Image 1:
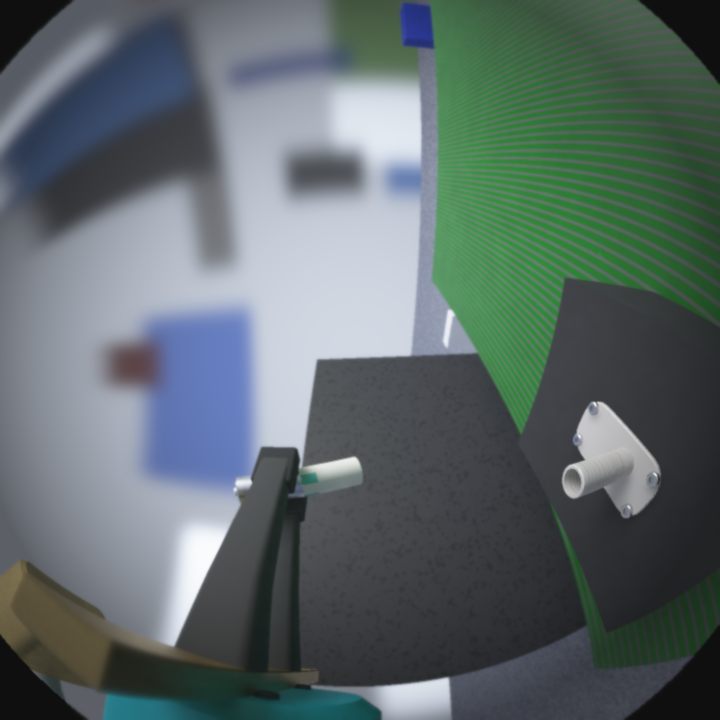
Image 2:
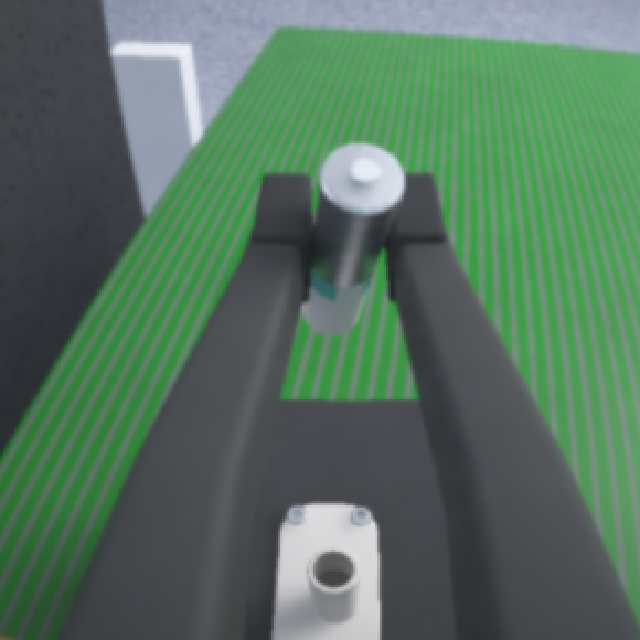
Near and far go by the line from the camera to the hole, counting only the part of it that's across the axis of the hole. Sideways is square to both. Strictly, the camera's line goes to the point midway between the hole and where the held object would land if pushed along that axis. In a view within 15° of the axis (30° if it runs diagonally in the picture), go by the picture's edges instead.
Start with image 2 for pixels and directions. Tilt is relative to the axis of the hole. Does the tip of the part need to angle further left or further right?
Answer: Further right
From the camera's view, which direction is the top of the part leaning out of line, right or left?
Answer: Right
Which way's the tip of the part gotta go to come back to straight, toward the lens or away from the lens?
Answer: Toward
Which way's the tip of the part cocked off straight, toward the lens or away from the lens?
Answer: Away
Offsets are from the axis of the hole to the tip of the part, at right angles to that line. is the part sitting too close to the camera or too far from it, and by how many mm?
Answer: too far from the camera, 20.5 mm
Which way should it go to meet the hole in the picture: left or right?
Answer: Left
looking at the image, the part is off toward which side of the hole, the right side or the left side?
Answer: the right side
